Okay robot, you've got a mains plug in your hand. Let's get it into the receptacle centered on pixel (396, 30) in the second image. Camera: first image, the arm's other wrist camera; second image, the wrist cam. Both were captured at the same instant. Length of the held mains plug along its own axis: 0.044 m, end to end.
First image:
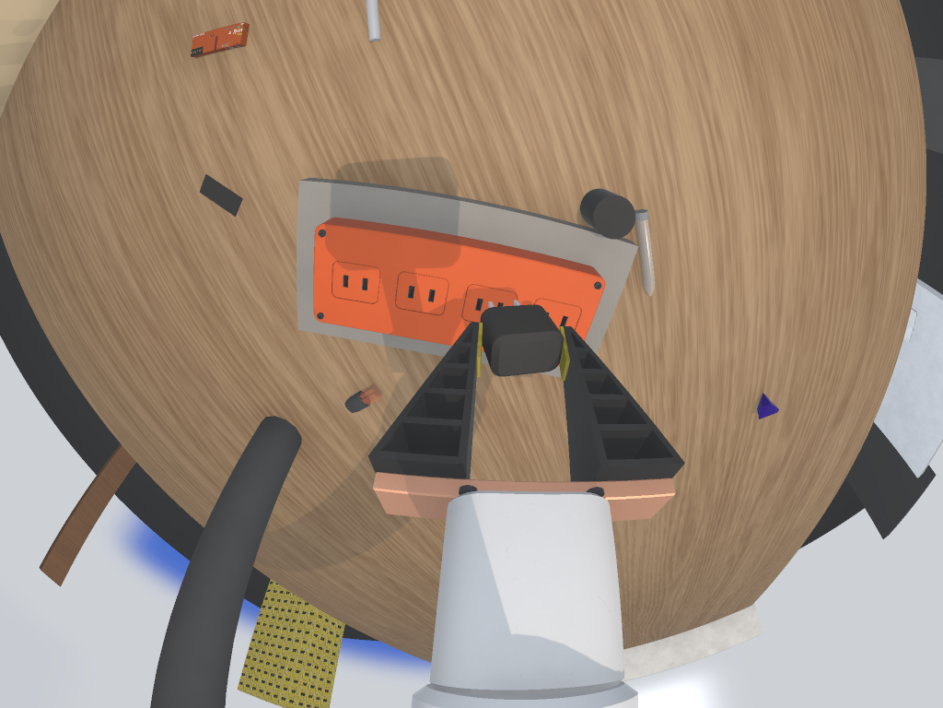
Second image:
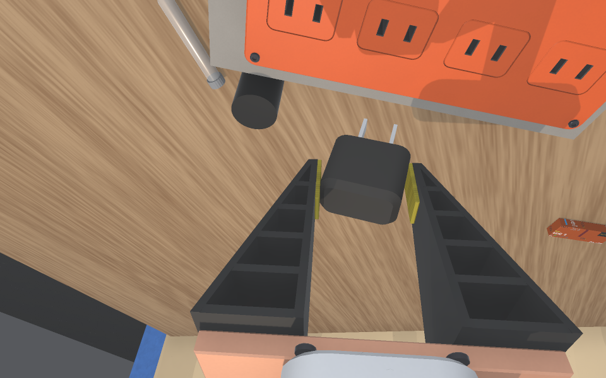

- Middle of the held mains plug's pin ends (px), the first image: (502, 306)
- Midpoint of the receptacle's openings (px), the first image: (489, 306)
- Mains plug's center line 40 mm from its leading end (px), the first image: (526, 351)
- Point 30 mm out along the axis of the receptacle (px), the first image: (490, 330)
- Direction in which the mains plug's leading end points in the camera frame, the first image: [-0.17, -0.56, 0.81]
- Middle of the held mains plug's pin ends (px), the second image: (379, 126)
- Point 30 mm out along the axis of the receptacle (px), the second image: (398, 73)
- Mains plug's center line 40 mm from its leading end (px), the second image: (359, 197)
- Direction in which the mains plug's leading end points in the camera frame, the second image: [0.29, -0.76, 0.59]
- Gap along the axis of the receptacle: 41 mm
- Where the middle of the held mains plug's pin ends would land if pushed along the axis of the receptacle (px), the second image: (379, 66)
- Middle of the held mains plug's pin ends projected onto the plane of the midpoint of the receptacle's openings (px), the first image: (498, 277)

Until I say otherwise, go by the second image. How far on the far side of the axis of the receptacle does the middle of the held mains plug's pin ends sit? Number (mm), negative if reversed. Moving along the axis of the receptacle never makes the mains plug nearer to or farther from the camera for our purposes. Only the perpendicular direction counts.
18

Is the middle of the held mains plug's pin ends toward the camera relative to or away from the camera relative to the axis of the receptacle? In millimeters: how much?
Away, 18 mm

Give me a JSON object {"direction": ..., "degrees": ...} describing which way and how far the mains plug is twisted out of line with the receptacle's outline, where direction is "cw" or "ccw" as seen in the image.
{"direction": "ccw", "degrees": 10.8}

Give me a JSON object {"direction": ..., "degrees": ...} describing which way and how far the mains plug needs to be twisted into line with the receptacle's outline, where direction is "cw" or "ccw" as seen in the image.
{"direction": "cw", "degrees": 10.8}

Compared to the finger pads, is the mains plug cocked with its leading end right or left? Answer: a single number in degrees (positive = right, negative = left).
13.4

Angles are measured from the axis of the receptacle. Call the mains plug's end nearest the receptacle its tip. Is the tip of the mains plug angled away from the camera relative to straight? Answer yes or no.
yes

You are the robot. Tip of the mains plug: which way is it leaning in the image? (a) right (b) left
a

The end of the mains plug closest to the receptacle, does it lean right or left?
It leans right.

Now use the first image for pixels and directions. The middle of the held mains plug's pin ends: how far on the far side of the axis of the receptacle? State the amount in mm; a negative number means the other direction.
-19
